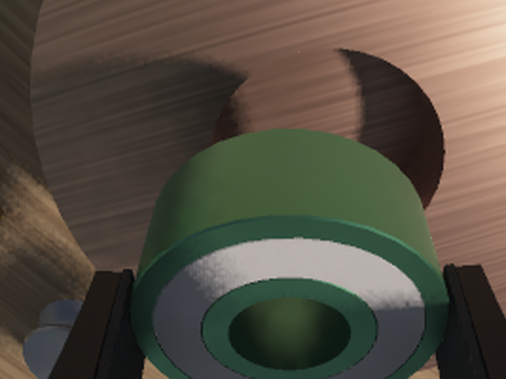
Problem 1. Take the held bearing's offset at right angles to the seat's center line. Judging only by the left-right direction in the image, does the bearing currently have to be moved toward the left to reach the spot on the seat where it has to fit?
No

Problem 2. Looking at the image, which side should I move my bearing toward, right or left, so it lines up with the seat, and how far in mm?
Right, 8.5 mm

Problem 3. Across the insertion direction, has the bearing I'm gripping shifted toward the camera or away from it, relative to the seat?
It has shifted away from the camera.

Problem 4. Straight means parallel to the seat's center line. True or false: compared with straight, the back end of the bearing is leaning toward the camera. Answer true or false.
false
